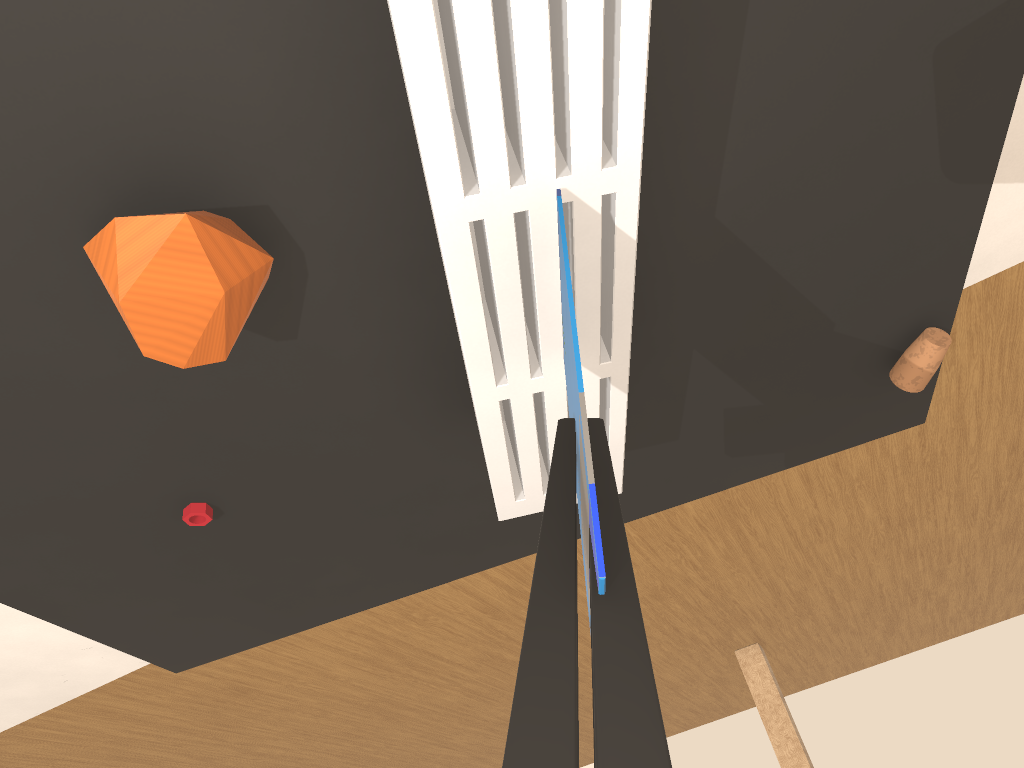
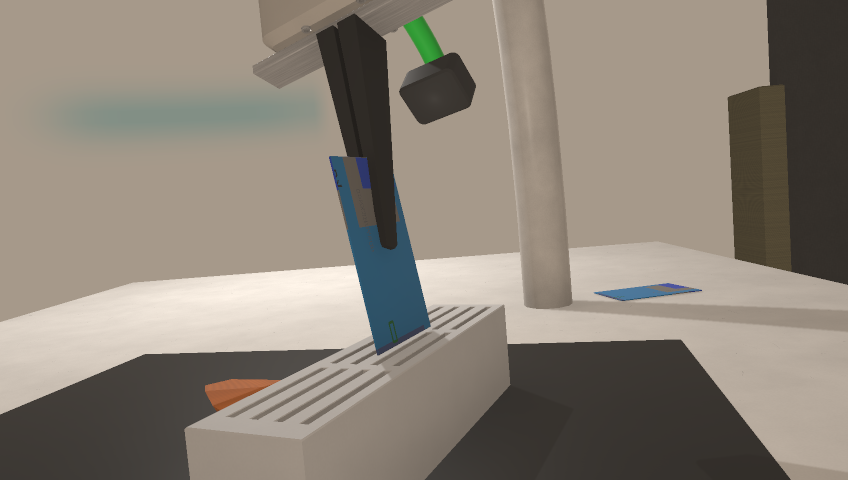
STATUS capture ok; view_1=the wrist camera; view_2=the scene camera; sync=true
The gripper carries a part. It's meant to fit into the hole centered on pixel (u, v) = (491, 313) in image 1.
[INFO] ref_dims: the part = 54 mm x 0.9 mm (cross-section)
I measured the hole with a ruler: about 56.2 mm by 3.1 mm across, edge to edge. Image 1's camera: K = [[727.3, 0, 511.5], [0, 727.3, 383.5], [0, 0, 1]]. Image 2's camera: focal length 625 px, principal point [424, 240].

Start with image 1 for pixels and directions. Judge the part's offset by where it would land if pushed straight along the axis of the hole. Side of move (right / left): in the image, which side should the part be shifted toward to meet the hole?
Left
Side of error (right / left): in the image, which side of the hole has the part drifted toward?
Right
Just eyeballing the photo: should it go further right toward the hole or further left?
It should go further left.
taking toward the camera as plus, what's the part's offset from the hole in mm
+3.8 mm
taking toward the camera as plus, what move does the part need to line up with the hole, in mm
-3.8 mm
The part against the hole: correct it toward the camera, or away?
away
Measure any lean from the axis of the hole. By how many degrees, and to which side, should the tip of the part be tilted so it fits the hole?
10° to the left
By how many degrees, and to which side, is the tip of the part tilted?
10° to the right
